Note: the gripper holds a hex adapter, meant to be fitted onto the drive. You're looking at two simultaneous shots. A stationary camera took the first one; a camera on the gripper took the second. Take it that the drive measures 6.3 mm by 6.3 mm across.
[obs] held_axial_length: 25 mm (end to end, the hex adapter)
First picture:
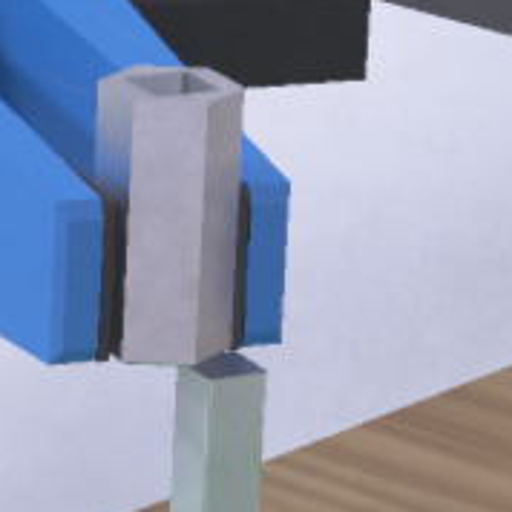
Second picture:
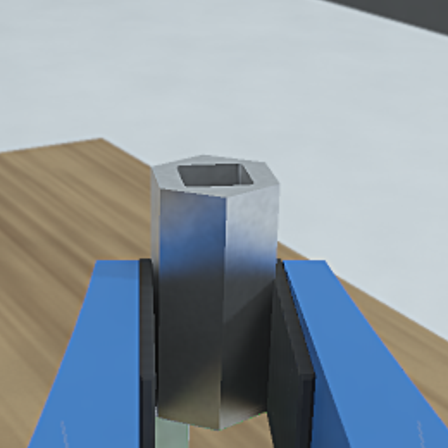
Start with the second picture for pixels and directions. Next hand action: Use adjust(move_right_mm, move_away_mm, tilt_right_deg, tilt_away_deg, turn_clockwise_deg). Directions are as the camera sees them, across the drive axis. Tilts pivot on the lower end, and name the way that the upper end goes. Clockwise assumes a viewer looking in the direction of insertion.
adjust(-5.5, 2.2, 0, 0, 0)

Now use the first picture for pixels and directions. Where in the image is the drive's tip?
[222, 365]

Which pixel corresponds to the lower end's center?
[158, 345]

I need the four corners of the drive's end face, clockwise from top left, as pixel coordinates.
[175, 358], [234, 350], [268, 371], [209, 380]

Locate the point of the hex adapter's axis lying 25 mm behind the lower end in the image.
[171, 85]

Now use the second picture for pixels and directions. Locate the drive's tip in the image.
[156, 402]

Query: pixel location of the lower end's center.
[208, 400]

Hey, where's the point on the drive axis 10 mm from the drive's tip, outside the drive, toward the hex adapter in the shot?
[157, 318]

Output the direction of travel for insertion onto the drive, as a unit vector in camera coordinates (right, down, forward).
[0.00, 0.91, 0.40]

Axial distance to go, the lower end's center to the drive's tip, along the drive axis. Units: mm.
1.5 mm

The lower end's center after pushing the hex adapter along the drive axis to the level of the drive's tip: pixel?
[207, 413]

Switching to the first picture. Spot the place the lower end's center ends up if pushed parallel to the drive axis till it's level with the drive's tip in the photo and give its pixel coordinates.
[158, 361]
